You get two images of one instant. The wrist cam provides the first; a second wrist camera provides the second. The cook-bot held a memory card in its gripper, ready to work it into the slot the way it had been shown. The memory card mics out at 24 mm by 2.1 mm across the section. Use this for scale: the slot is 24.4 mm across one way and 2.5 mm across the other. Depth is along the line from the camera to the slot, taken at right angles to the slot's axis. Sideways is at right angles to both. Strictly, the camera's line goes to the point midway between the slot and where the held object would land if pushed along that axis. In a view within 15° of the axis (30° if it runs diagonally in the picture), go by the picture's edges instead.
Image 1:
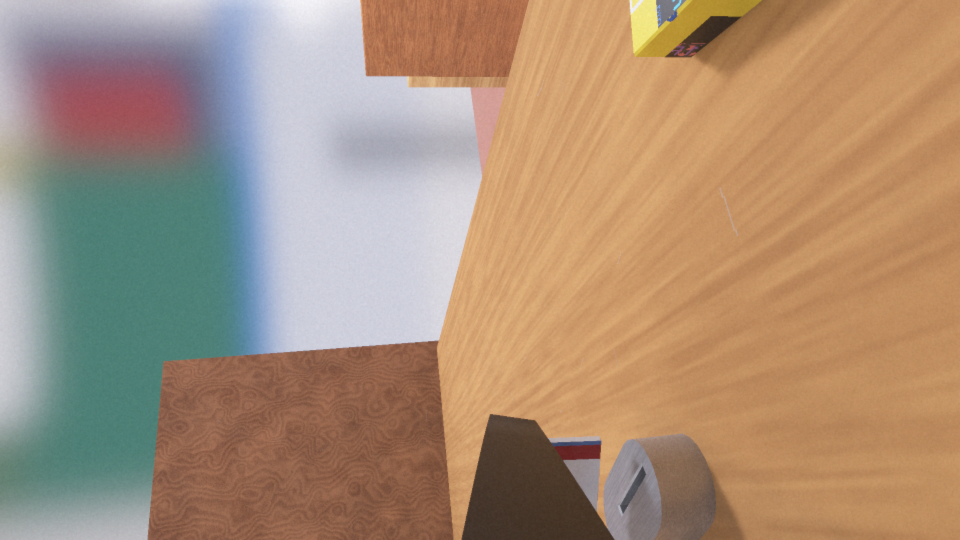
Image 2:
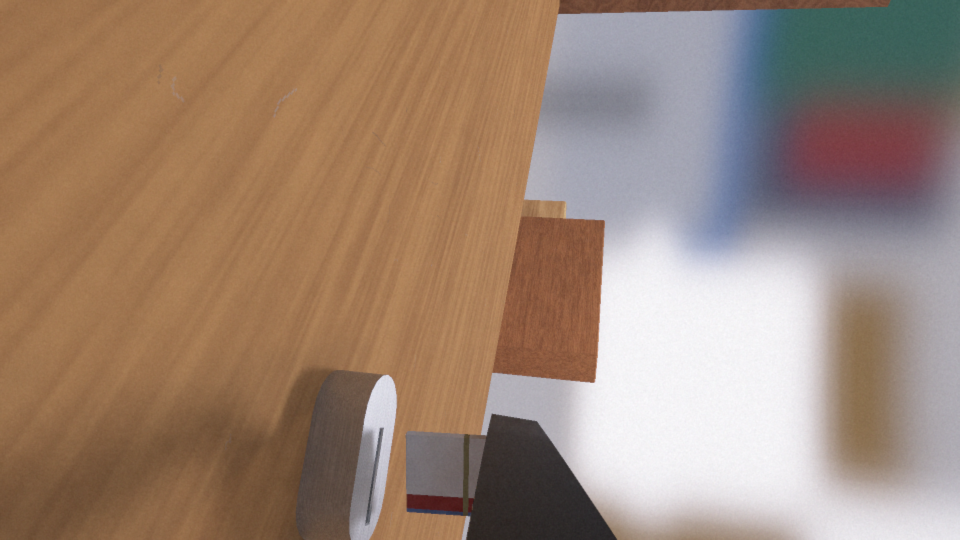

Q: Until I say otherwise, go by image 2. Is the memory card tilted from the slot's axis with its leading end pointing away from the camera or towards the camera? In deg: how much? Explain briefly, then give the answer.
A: If it were straight, the memory card would be seen about 74° from end-on
It's seen about 80° from end-on
Its back end leans 80 - 74 = 6° away from the camera, so its leading end points towards the camera
Final answer: towards, 6 degrees

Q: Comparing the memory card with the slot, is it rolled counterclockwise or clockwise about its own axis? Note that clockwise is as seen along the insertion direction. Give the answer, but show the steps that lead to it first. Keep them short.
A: Across its leading end, its midline runs from (406, 432) to (407, 509)
Matched to the slot, that would run from (410, 427) to (402, 517)
So it's rolled about 27° counterclockwise
Final answer: counterclockwise

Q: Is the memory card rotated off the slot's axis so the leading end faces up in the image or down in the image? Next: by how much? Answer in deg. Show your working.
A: Leading end at (406, 471)
20 mm back along its center line: (477, 476)
If it were straight, that would be at (476, 481)
The difference has a component of 5.6 px up in the image
At about 3.86 px/mm, that's 5.6 / 3.86 = 1.5 mm
Its back end leans asin(1.5 / 20) = 4° that way, so its leading end points down in the image
Final answer: down, 4 degrees

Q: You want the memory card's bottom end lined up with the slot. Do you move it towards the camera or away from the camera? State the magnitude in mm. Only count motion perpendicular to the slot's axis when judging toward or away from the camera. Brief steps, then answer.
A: Image 2: leading end at (406, 471), slot at (374, 475)
Image 1: leading end at (598, 475), slot at (631, 490)
Let g be the gap along the axis, d the offset away from image 2's camera, and s the offset downward in image 2
s ≈ -2.1 mm
In image 2 it looks 8.6 mm out along the axis: 0.94 g + 0.33 d = 8.6
In image 1 it looks -5.0 mm across the axis (down is positive): -0.96 d - 0.27 s = -5.0
Solving: g = 7.1 mm, d = 5.8 mm
Final answer: towards, 5.8 mm
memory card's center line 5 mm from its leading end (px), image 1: (580, 476)
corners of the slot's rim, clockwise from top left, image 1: (641, 464), (645, 474), (621, 514), (618, 505)
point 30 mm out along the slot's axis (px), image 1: (524, 504)
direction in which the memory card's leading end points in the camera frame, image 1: [1.00, -0.02, 0.05]
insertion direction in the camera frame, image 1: [0.98, -0.05, 0.17]
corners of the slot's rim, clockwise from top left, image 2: (380, 429), (383, 429), (369, 522), (365, 524)
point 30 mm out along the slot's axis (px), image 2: (482, 491)
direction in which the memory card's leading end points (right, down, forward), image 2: [-1.00, -0.03, 0.08]
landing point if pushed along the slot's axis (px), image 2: (382, 468)
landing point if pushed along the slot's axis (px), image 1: (622, 472)
